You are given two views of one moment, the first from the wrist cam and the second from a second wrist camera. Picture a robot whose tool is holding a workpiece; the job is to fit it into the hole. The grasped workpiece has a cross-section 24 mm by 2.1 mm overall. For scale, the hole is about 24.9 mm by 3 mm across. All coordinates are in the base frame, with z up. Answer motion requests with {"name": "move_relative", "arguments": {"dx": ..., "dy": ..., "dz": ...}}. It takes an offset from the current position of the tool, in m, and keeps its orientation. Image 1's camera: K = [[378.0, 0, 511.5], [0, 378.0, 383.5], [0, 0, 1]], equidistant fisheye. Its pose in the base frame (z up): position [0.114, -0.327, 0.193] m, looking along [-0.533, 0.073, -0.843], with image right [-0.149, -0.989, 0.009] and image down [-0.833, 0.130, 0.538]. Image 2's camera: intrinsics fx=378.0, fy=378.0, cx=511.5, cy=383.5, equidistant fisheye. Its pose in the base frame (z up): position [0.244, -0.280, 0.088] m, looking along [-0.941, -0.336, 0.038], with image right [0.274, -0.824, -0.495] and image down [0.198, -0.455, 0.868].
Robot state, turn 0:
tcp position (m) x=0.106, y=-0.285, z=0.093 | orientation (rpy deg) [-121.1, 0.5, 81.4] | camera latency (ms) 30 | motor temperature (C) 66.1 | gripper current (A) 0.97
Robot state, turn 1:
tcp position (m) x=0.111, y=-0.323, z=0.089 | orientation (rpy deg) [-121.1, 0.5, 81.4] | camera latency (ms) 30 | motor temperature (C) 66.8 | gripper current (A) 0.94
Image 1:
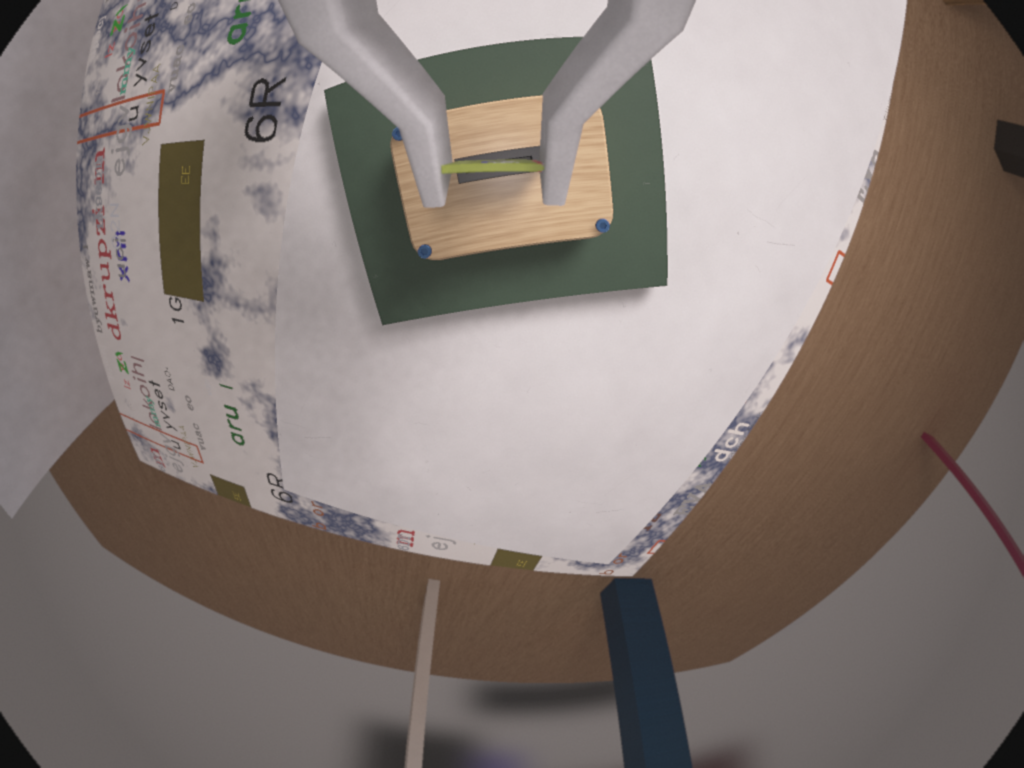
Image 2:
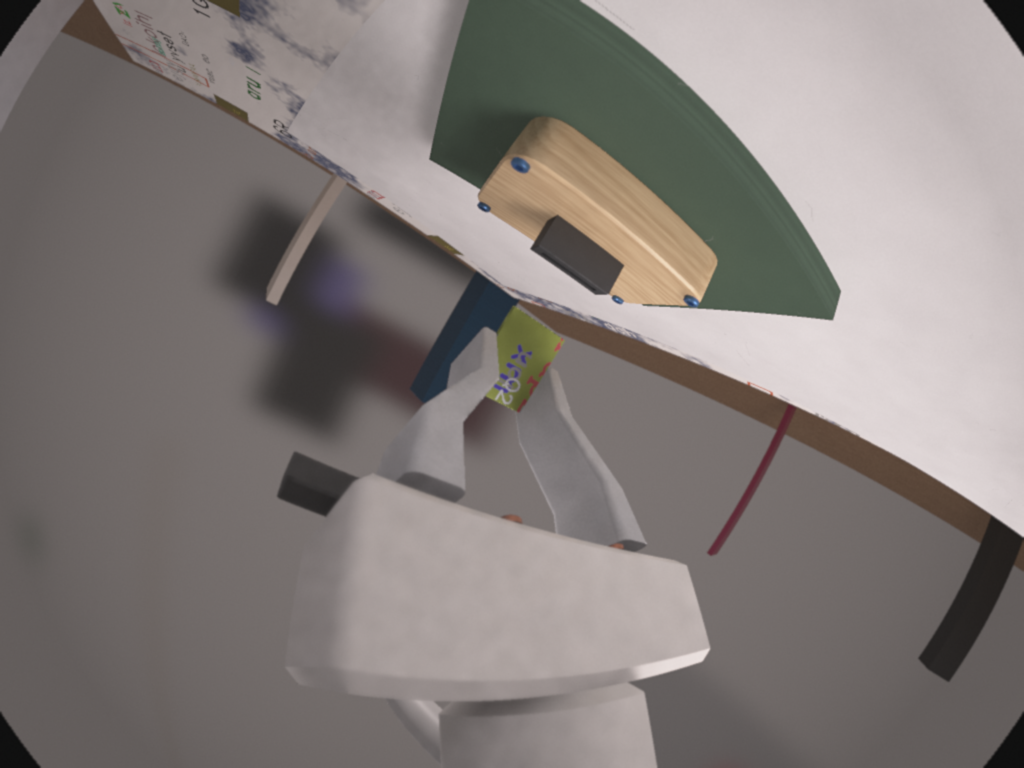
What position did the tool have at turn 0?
x=0.106, y=-0.285, z=0.093
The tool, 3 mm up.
{"name": "move_relative", "arguments": {"dx": 0.000, "dy": 0.000, "dz": 0.003}}
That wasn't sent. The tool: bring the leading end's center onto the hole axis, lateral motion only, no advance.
{"name": "move_relative", "arguments": {"dx": 0.000, "dy": 0.000, "dz": 0.000}}
